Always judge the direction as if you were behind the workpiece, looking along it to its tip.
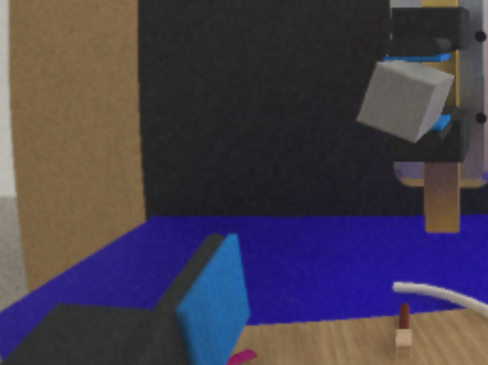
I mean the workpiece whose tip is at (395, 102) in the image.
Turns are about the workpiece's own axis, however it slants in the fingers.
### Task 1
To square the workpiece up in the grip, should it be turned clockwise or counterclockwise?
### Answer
clockwise
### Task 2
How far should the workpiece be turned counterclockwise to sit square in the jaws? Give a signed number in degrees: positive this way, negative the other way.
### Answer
-20
